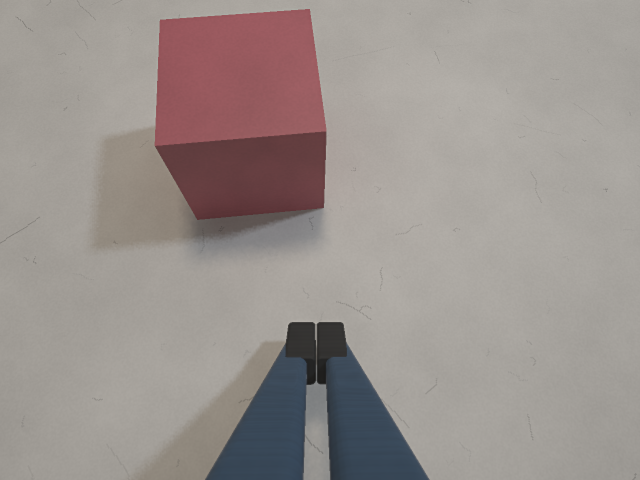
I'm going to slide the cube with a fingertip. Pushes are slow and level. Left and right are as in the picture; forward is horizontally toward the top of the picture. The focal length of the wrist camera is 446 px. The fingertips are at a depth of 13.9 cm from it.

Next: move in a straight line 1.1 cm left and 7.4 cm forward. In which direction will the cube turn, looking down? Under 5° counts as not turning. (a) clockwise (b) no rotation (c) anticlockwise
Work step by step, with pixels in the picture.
The push goes from [316, 333] to [286, 137].
In the picture, it goes mostly up.
The center of mass is at [249, 122]. Projected to the push's height, it's at [254, 145].
The push's line passes right of the center of mass.
Pushing up, right of the center of mass, turns it counterclockwise.
Answer: c

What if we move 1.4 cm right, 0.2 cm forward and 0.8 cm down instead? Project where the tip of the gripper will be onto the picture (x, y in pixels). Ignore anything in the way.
[358, 332]
